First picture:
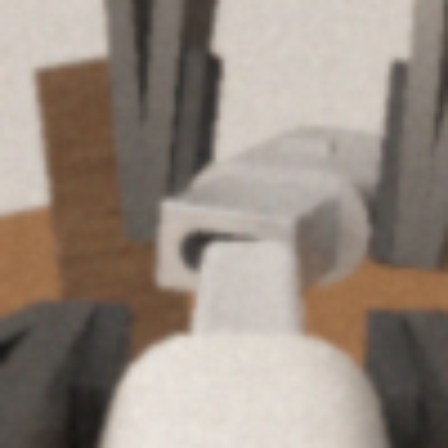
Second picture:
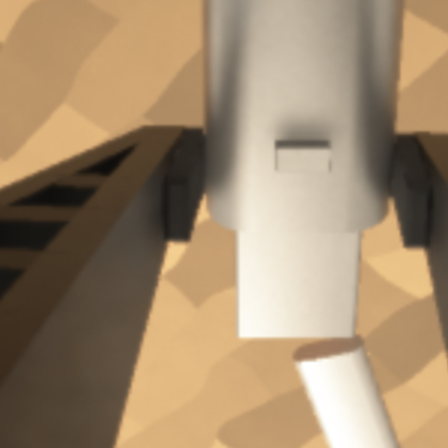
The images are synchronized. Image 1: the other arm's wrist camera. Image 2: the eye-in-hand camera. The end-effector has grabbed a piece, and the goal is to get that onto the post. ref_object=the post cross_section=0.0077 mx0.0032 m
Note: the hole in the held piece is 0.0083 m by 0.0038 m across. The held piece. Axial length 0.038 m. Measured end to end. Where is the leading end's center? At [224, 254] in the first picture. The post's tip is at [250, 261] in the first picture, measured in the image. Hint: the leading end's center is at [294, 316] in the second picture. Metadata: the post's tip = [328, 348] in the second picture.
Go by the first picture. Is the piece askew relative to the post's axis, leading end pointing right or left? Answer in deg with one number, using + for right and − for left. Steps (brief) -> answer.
Leading end at [224, 254]
30 mm back along its center line: [324, 191]
If it were straight, that would be at [230, 194]
The difference has a component of 93.7 px right
At about 9.89 px/mm, that's 93.7 / 9.89 = 9.5 mm
Its rear end leans asin(9.5 / 30) = 18° that way, so its leading end points left
=> -18
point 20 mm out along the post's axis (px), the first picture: [251, 216]
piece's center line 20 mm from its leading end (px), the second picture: [299, 149]
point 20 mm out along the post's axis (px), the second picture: [269, 191]
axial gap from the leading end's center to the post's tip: 4.7 mm
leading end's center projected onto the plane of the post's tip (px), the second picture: [307, 349]
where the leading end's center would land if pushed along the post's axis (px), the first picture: [223, 266]
